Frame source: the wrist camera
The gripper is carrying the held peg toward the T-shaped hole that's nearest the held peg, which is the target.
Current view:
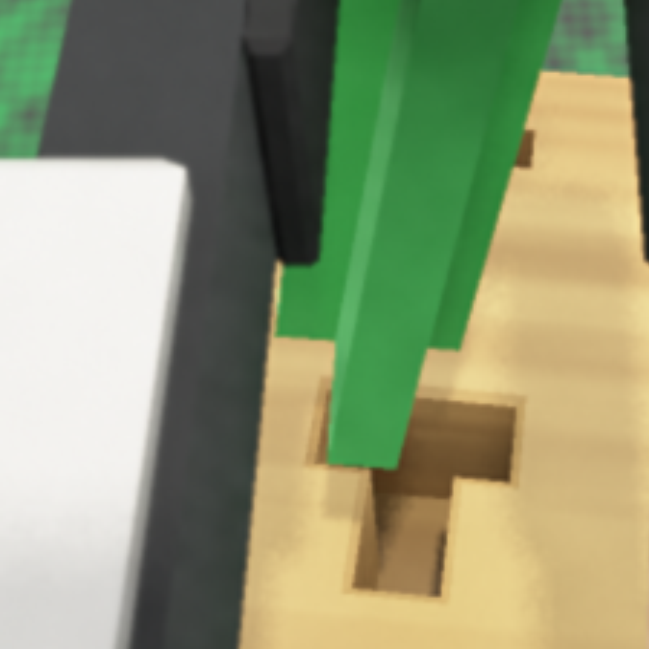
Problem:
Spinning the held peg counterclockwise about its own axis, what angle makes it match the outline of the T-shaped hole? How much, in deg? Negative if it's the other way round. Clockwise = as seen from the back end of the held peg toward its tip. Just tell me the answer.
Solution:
-6
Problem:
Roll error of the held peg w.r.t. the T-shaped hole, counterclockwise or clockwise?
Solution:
counterclockwise
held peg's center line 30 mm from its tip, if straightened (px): [340, 112]
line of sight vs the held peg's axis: 29°
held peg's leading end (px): [366, 374]
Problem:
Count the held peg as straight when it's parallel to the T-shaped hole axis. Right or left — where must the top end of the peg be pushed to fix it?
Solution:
It must be pushed to the left.
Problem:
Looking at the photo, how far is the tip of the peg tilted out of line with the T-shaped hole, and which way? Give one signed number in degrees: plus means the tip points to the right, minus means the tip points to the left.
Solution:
-9°
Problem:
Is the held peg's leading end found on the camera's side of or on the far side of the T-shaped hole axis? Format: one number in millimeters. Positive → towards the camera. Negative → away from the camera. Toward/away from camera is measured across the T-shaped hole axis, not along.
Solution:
-1.4
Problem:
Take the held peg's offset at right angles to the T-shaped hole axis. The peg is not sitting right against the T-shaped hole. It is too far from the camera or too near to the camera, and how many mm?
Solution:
Too far from the camera, by 1.4 mm.
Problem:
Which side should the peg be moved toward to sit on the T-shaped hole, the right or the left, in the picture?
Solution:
right
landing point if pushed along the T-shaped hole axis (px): [375, 472]
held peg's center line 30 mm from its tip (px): [425, 107]
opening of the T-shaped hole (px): [409, 487]
